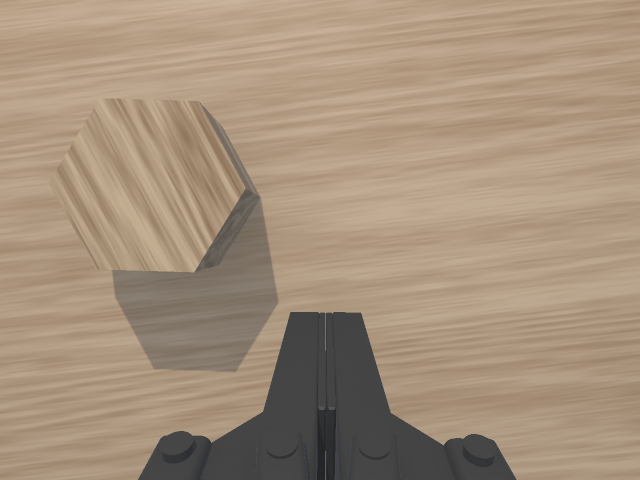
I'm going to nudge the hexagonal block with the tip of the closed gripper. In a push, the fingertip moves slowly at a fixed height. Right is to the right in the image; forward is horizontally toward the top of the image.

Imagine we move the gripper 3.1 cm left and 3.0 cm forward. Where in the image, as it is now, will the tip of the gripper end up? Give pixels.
(206, 231)

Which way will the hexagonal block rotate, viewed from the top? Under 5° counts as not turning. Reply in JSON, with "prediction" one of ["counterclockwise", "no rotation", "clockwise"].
{"prediction": "no rotation"}
